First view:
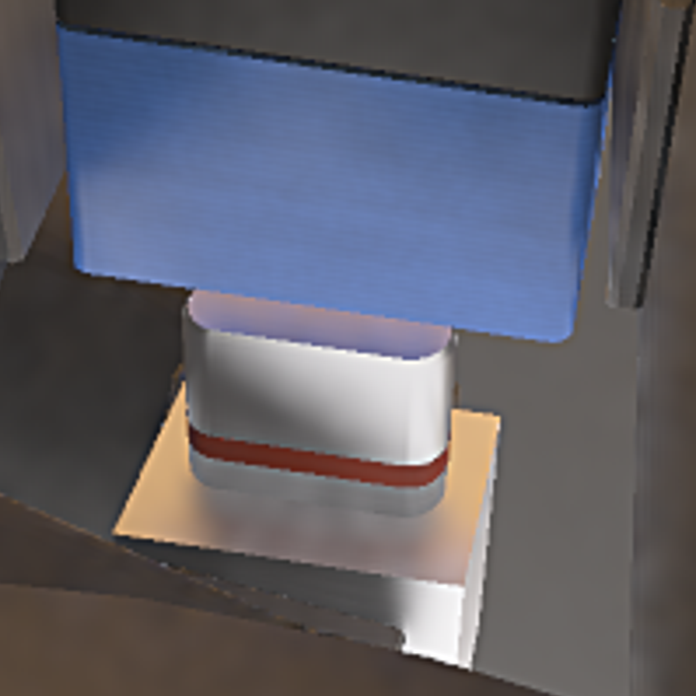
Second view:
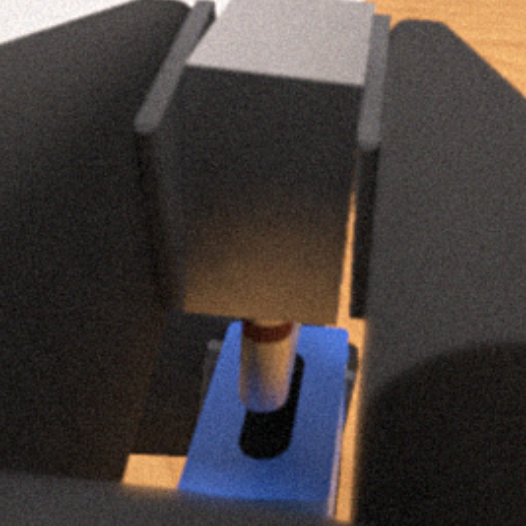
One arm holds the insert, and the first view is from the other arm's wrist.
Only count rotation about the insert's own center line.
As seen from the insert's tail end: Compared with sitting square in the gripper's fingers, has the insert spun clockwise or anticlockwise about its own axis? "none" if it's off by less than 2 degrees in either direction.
none
